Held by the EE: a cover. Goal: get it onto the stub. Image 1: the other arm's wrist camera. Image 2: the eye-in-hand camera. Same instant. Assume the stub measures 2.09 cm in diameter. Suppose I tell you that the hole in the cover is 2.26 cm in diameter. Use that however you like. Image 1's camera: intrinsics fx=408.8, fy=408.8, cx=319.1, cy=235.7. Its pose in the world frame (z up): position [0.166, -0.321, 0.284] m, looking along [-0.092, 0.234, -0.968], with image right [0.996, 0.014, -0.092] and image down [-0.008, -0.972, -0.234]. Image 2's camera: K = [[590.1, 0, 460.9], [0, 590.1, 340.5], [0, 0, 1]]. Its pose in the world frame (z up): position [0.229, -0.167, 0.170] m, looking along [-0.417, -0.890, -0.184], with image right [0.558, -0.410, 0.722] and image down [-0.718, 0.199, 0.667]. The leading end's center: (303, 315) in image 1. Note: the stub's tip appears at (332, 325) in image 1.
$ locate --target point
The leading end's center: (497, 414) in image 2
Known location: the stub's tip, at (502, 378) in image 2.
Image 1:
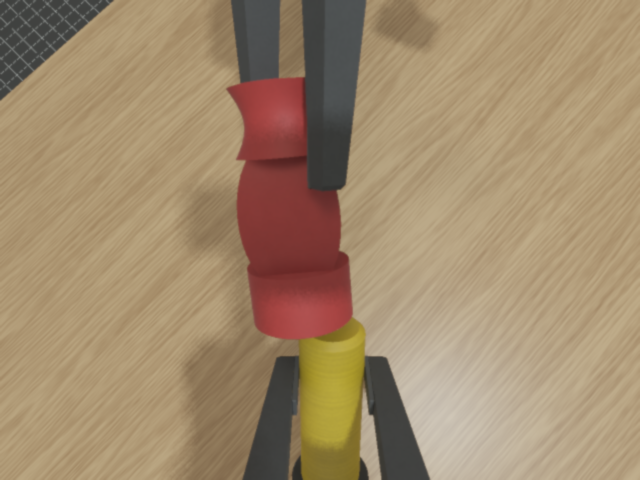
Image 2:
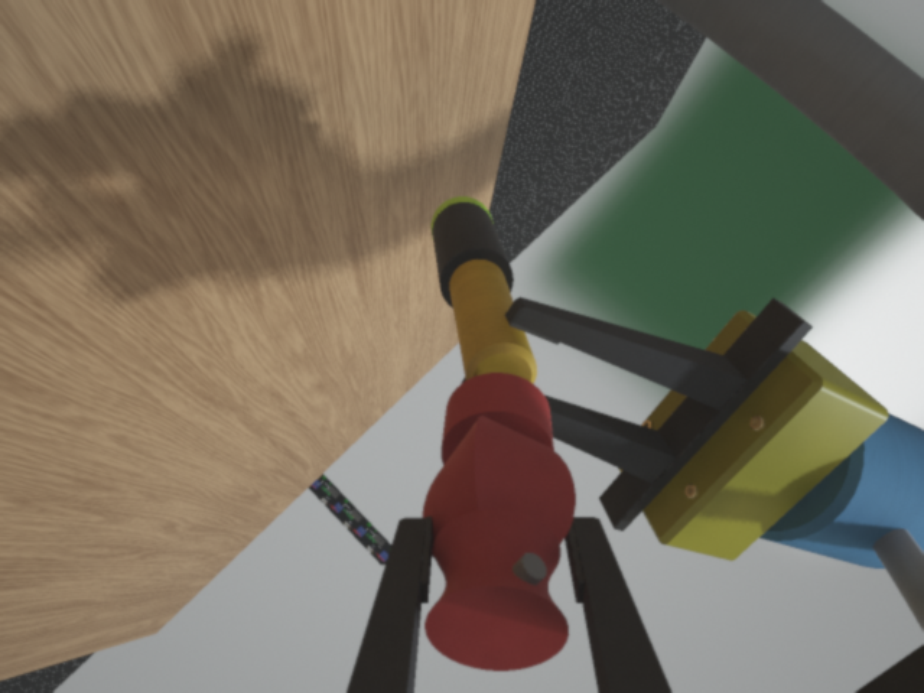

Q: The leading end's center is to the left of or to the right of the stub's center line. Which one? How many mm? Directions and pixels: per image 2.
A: 3.9 mm left
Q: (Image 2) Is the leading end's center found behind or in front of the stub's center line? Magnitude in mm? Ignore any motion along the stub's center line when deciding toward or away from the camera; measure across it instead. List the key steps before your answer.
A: Image 2: leading end at (497, 414), stub at (502, 378)
Image 1: leading end at (303, 315), stub at (332, 325)
Let g be the gap along the axis, d the offset away from image 2's camera, and s the offset to the right in image 2
s ≈ -3.9 mm
In image 2 it looks 9.5 mm out along the axis: 0.58 g + 0.81 d + 0.02 s = 9.5
In image 1 it looks 2.8 mm out along the axis: 0.83 g - 0.39 d - 0.39 s = 2.8
Solving: g = 5.3 mm, d = 8.0 mm
Answer: 8.0 mm behind
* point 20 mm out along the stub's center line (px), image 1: (332, 267)
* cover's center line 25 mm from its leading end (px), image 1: (295, 234)
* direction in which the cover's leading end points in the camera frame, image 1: [0.09, 0.97, 0.24]
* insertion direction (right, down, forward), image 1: [0.00, 0.93, 0.36]
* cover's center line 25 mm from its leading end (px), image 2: (497, 478)
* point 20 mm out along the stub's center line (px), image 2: (514, 422)
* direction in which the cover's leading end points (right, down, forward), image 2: [0.06, -0.53, 0.85]
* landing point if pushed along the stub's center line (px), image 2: (494, 403)
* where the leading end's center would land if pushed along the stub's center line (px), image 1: (304, 330)
